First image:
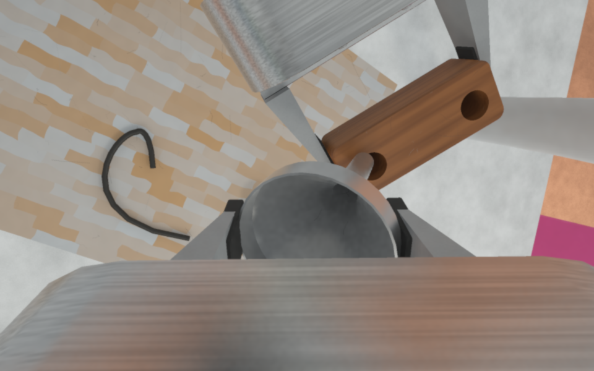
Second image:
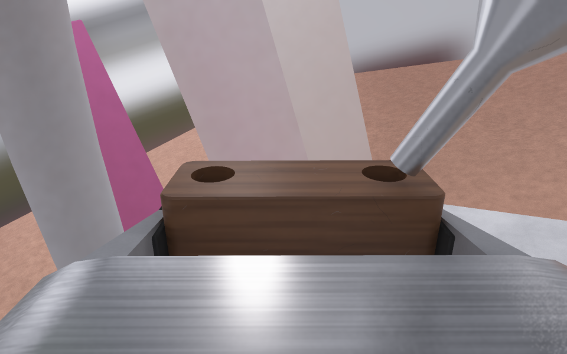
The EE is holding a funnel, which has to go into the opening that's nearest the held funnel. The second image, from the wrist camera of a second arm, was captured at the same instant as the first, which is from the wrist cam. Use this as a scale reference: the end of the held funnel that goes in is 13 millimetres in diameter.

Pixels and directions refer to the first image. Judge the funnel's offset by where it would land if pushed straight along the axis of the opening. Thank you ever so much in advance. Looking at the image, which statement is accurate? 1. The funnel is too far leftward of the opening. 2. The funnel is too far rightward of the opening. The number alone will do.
1
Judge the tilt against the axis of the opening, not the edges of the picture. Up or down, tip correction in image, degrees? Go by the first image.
Down 5°
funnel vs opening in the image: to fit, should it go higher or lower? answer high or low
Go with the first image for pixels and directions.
low
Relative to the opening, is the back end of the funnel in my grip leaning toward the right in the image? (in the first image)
No
